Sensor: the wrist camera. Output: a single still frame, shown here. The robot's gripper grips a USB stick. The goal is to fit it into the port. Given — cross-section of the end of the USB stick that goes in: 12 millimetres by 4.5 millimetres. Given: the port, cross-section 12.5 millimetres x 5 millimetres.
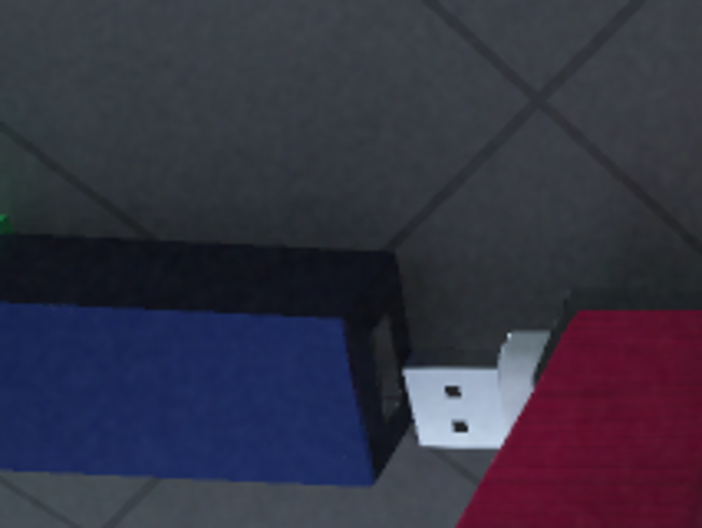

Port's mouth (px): (386, 368)
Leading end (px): (416, 398)
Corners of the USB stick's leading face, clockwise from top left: (413, 347), (430, 425), (419, 447), (400, 368)
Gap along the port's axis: 3 mm
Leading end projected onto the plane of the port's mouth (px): (389, 396)
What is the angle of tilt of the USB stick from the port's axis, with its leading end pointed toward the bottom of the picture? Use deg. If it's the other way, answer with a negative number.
2
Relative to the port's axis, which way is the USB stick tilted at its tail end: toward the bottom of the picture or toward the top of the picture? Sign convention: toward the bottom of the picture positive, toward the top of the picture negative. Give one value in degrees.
-2
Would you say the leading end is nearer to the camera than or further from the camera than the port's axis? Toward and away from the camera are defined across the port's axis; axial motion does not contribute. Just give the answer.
Further
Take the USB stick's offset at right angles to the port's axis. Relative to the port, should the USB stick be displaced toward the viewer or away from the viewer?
Toward the viewer
